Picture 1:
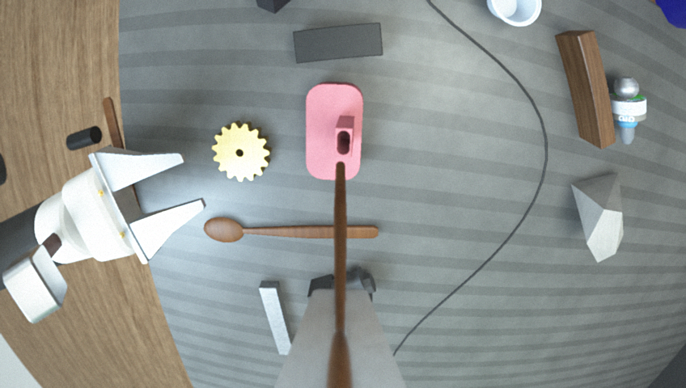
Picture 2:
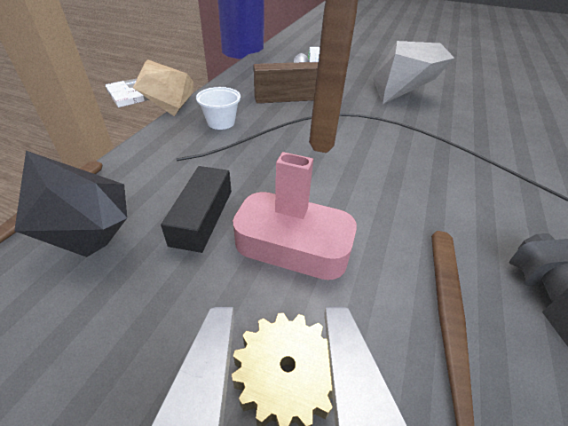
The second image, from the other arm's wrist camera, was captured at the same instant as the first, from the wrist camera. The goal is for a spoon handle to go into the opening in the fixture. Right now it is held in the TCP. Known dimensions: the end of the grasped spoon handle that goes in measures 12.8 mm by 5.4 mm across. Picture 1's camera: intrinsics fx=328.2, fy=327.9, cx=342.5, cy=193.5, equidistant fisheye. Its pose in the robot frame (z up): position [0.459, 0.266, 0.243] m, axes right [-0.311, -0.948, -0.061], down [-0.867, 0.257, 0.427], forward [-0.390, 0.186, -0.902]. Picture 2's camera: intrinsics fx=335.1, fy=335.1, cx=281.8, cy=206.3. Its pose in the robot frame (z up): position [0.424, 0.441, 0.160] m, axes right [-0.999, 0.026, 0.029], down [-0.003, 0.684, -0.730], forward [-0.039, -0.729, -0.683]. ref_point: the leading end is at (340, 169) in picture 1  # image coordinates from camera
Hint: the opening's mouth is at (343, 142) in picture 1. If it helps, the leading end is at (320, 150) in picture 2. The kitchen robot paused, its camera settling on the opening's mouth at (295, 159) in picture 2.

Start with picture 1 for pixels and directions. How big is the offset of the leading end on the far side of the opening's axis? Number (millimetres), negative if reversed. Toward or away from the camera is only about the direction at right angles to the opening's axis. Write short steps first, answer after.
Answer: Picture 1: leading end at (340, 169), opening at (343, 142)
Picture 2: leading end at (320, 150), opening at (295, 159)
Let g be the gap along the axis, d the offset away from picture 1's camera, and s the offset to the right in picture 1
s ≈ 1.4 mm
In picture 1 it looks 15.2 mm out along the axis: 0.29 g + 0.96 d - 0.01 s = 15.2
In picture 2 it looks 5.5 mm out along the axis: 0.82 g - 0.23 d + 0.53 s = 5.5
Solving: g = 9.4 mm, d = 13.0 mm
=> 13.0

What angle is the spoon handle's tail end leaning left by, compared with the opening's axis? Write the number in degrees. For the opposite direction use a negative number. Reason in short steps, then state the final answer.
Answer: Leading end at (340, 169)
50 mm back along its center line: (340, 210)
If it were straight, that would be at (332, 210)
The difference has a component of 7.5 px right
At about 2.28 px/mm, that's 7.5 / 2.28 = 3.3 mm
Its tail end leans asin(3.3 / 50) = 4° that way, so its leading end points left
=> -4

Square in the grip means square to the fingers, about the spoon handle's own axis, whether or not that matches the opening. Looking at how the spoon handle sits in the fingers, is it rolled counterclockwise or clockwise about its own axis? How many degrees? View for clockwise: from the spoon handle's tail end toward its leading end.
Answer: Counterclockwise, 1 degree

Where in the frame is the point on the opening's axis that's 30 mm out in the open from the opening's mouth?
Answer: (339, 159)

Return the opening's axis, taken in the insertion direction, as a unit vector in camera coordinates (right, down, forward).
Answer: [0.06, -0.43, 0.90]

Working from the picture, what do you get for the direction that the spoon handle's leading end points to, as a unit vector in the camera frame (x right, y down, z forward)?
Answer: [-0.01, -0.43, 0.90]

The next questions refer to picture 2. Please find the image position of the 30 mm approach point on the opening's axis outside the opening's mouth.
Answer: (298, 107)

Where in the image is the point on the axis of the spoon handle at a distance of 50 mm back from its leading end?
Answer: (335, 43)

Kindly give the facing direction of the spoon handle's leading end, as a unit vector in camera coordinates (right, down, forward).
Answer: [-0.05, 0.77, 0.64]

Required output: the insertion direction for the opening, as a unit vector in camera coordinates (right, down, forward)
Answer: [-0.03, 0.73, 0.68]

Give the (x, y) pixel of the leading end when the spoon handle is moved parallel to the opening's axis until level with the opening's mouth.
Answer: (318, 165)

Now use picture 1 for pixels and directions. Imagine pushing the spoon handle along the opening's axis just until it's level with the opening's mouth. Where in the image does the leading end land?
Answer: (341, 163)
